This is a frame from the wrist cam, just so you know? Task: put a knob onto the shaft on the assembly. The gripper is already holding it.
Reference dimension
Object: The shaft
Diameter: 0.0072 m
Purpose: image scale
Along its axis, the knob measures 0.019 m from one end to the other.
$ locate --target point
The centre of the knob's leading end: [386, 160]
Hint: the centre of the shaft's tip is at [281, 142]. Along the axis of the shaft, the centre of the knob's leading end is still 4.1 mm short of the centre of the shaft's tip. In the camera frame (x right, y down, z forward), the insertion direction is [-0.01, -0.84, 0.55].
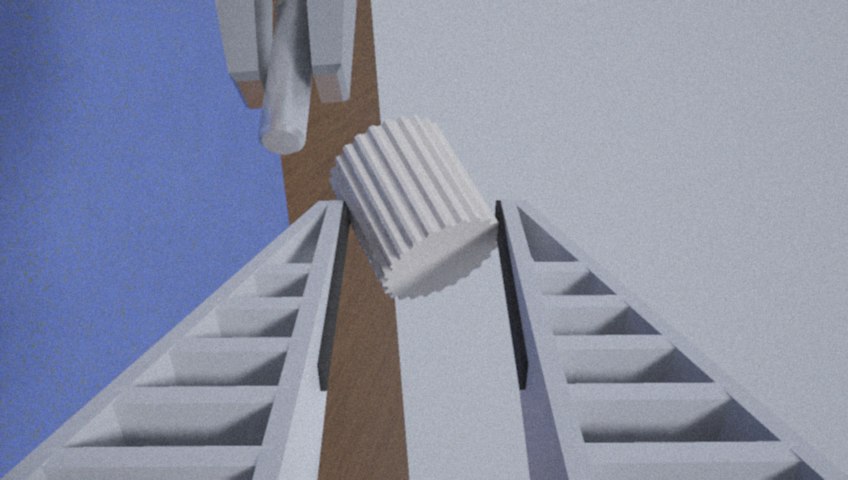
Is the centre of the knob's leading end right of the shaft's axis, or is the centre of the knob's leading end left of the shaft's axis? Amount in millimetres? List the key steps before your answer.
Leading end at [386, 160], shaft at [281, 142]
Gap along the axis ≈ 4.1 mm
Pushed straight on, it lands at [387, 139]
Its miss has a component of 105.6 px right
Scale that way ≈ 6.61 px/mm
Offset = 105.6 / 6.61 = 16.0 mm
Answer: 16.0 mm right
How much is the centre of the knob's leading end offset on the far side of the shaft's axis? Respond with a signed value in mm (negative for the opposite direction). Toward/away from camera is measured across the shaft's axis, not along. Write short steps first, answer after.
Leading end at [386, 160], shaft at [281, 142]
Gap along the axis ≈ 4.1 mm
Pushed straight on, it lands at [387, 139]
Its miss has a component of 13.6 px toward the camera
Scale that way ≈ 4.24 px/mm
Offset = 13.6 / 4.24 = 3.2 mm
Answer: -3.2
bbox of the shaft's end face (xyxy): [262, 130, 299, 154]
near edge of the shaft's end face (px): [280, 130]
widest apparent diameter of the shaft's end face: 38 px
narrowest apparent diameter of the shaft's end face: 23 px
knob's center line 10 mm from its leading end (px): [415, 210]
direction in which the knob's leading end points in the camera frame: [-0.44, -0.77, 0.46]
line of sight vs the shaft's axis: 51°
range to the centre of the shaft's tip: 11.5 cm
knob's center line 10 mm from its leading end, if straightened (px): [385, 215]
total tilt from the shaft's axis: 25°
